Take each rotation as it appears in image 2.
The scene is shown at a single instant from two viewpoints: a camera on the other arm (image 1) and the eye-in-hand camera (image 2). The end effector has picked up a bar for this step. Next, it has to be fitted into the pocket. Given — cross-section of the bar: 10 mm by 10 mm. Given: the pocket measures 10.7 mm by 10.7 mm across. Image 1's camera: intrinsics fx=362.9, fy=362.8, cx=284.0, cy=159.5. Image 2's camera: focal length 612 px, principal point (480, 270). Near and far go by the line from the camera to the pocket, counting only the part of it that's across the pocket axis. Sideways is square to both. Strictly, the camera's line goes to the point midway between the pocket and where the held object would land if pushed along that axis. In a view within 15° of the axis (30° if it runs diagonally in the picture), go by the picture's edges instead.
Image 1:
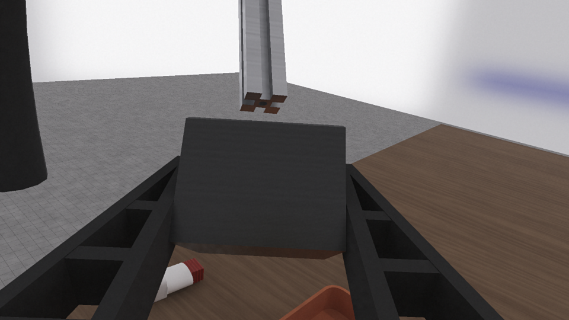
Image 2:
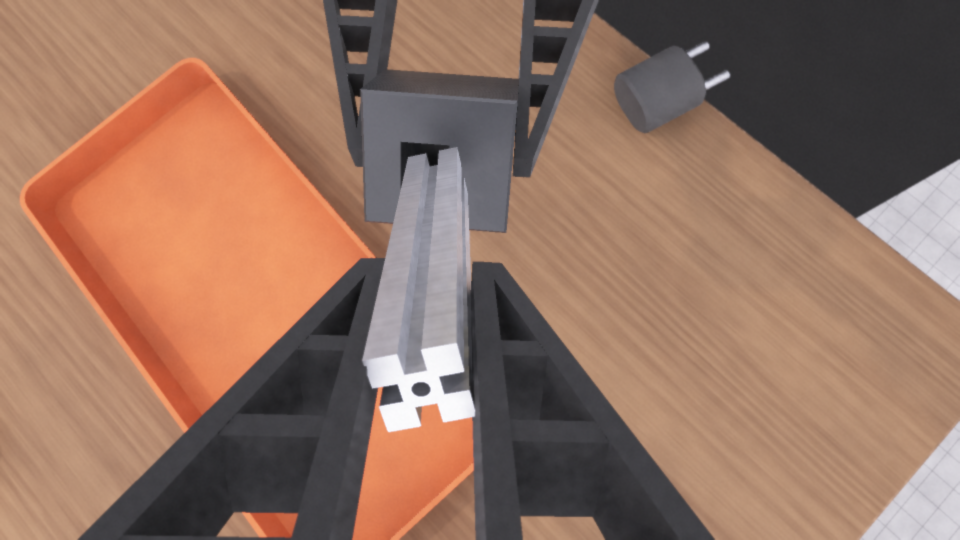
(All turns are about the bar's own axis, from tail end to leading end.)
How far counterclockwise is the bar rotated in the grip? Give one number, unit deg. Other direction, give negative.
15

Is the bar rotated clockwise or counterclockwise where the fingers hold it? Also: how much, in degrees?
Counterclockwise, 15°
